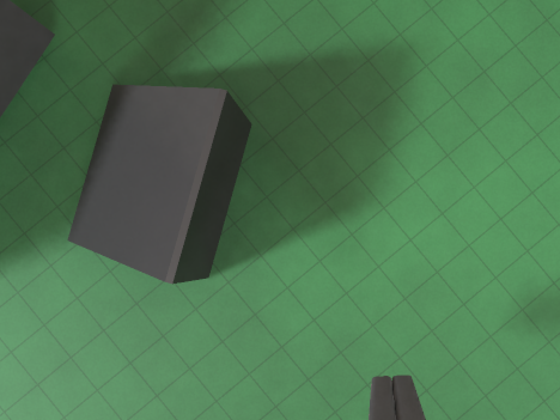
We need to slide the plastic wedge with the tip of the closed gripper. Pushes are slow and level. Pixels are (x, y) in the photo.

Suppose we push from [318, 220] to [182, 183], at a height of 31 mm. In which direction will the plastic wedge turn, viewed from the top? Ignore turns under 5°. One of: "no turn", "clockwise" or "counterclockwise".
no turn
